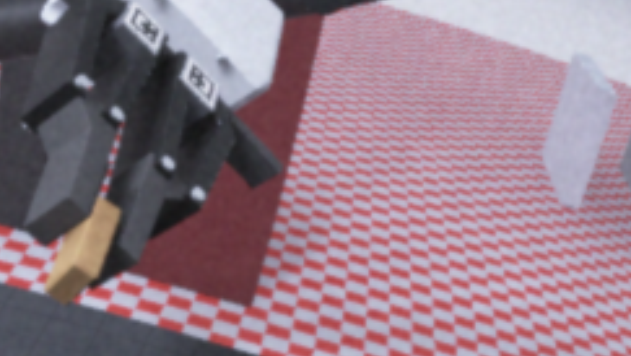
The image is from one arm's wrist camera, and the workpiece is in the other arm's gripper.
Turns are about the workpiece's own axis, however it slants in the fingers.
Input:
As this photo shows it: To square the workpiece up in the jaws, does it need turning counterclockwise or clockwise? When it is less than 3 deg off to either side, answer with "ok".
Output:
Clockwise
